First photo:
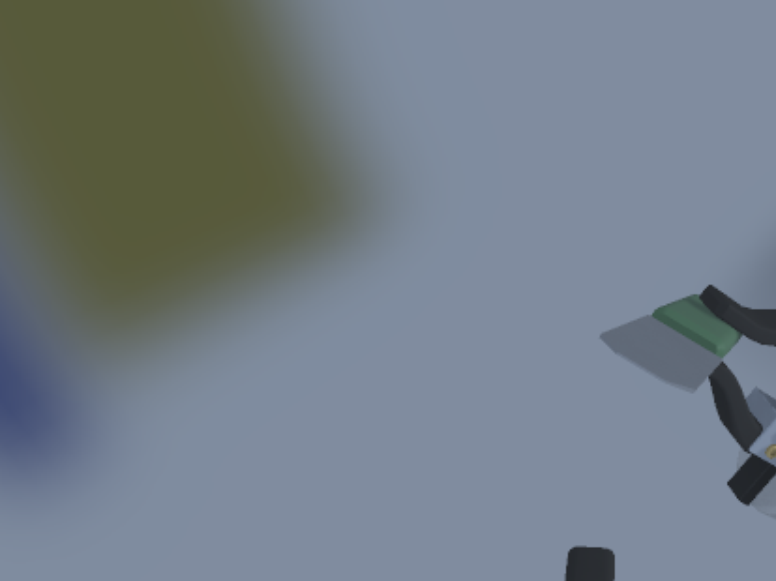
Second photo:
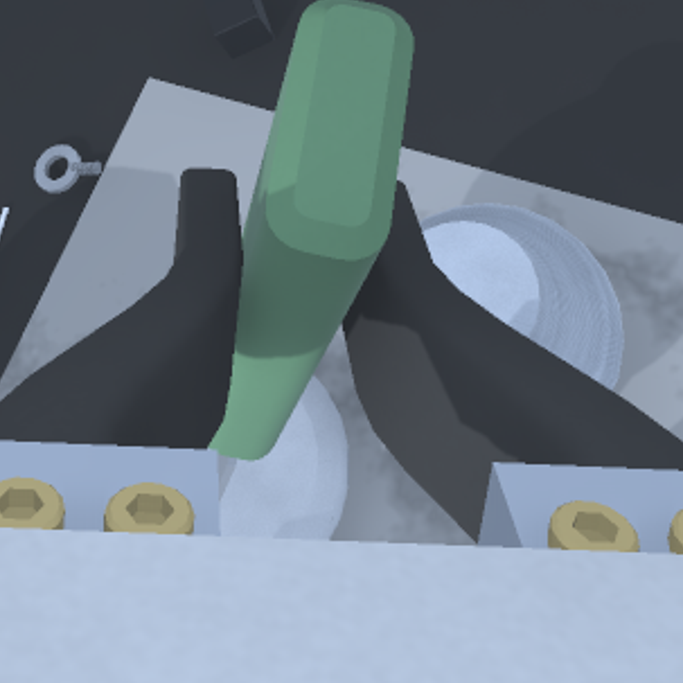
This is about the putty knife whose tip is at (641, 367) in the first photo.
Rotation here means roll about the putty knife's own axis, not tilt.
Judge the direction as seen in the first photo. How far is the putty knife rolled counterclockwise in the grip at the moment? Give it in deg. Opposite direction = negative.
9
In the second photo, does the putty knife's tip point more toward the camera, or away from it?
away
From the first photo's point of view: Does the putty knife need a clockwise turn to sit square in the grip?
yes
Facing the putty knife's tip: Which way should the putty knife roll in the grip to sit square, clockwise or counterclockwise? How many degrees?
9 deg clockwise
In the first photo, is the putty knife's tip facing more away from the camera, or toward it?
toward
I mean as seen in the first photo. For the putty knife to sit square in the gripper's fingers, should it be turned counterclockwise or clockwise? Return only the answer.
clockwise
